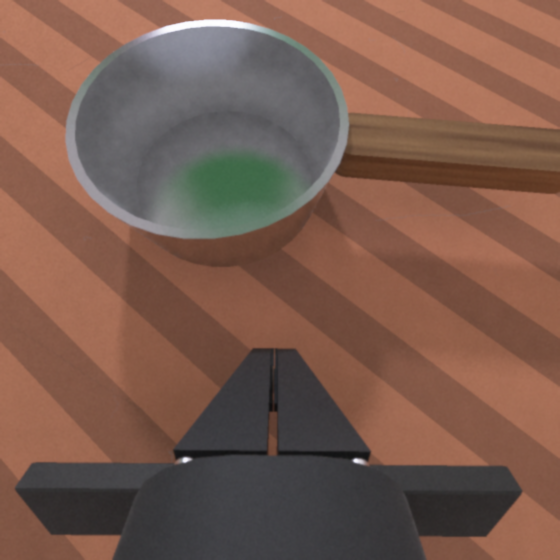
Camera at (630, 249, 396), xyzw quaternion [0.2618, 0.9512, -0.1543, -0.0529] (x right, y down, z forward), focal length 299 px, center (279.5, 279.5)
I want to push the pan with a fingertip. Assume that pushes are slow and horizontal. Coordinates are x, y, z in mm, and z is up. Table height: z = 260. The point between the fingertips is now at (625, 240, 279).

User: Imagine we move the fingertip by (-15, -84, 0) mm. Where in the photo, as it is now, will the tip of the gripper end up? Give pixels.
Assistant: (209, 176)

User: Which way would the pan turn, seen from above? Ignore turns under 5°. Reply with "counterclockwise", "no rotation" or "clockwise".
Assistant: clockwise

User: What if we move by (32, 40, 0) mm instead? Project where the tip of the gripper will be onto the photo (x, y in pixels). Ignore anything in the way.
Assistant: (253, 509)

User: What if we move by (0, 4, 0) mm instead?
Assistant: (279, 360)
